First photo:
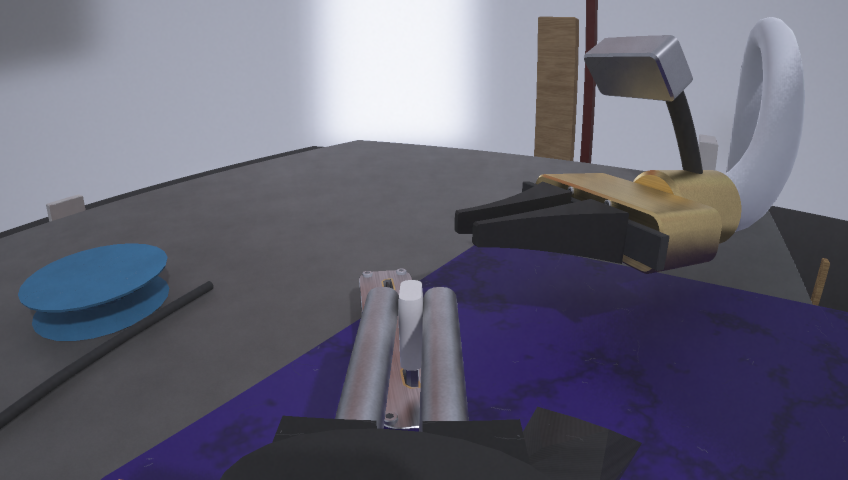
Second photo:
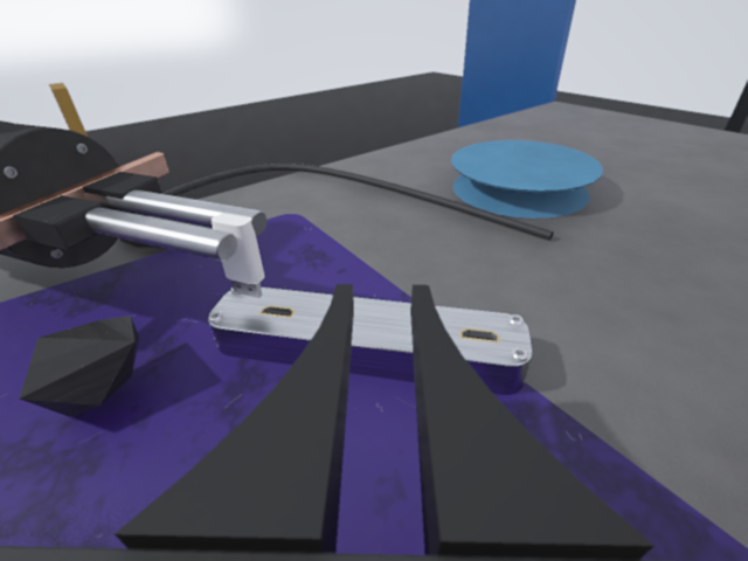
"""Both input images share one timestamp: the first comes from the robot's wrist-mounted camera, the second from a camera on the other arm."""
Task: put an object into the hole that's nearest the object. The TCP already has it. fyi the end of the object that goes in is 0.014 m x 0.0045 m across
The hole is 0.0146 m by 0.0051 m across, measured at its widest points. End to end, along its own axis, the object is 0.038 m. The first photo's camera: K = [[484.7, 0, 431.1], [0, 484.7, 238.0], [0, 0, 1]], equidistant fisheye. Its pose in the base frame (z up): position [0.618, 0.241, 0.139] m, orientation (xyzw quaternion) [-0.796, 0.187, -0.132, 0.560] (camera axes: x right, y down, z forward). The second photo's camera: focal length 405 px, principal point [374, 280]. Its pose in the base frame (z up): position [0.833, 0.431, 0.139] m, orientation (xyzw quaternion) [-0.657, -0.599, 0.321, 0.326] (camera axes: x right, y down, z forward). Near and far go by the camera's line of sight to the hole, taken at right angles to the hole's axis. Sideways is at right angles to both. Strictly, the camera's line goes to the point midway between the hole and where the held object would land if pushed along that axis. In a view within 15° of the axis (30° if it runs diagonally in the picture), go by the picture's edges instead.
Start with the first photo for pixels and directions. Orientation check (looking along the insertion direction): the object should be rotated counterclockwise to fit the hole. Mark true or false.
True
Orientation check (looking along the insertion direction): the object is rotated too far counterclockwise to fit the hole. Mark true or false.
False
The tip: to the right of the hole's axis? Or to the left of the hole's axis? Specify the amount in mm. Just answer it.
right, 1.3 mm
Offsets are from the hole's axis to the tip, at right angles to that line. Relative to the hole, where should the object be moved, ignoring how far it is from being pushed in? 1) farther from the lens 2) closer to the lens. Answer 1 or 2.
1
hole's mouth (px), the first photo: [409, 376]
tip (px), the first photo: [413, 376]
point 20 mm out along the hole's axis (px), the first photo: [408, 336]
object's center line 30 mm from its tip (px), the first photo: [411, 308]
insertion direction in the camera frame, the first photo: [0.00, 0.94, 0.34]
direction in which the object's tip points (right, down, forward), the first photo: [0.01, 0.94, 0.34]
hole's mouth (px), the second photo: [277, 311]
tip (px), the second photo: [249, 292]
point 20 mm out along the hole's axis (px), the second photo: [270, 276]
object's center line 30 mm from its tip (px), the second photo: [234, 235]
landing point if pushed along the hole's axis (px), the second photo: [253, 307]
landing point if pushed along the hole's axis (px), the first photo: [413, 394]
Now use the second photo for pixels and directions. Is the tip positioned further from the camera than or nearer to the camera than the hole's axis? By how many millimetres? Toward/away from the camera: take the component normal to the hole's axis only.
further, 6.9 mm
